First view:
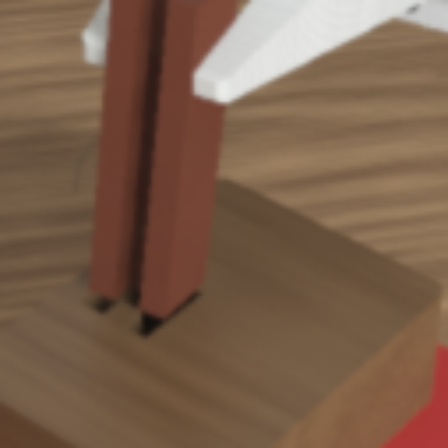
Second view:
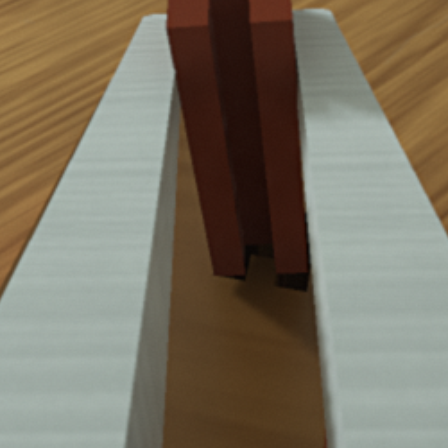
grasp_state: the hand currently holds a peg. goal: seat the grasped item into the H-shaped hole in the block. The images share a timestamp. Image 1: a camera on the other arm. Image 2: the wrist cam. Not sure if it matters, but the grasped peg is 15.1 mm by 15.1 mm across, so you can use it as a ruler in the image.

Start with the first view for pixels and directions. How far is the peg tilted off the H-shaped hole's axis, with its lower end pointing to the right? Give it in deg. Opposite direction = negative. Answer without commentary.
-7.3
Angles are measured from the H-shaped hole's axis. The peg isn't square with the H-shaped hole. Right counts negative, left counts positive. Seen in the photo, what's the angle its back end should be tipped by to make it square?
7.3°
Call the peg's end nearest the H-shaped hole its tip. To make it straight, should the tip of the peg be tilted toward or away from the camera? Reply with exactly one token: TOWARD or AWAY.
AWAY
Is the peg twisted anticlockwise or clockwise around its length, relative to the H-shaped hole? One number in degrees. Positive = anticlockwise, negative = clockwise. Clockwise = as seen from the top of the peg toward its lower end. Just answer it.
+12.3
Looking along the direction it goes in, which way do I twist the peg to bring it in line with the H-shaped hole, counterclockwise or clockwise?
Twist it 12.3° clockwise.
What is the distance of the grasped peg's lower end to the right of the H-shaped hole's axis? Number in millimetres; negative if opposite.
+1
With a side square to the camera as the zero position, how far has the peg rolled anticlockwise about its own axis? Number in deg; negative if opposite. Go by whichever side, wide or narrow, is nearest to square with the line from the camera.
-25.5
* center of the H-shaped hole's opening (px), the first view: (141, 297)
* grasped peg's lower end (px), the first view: (147, 285)
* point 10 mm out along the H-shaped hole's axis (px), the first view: (138, 253)
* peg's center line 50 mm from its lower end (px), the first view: (172, 22)
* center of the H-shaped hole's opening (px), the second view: (267, 243)
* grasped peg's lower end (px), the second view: (259, 230)
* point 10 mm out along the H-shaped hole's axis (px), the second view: (266, 201)
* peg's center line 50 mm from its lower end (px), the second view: (233, 21)
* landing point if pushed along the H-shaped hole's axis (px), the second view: (259, 243)
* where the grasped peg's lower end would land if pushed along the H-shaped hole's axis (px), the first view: (148, 300)
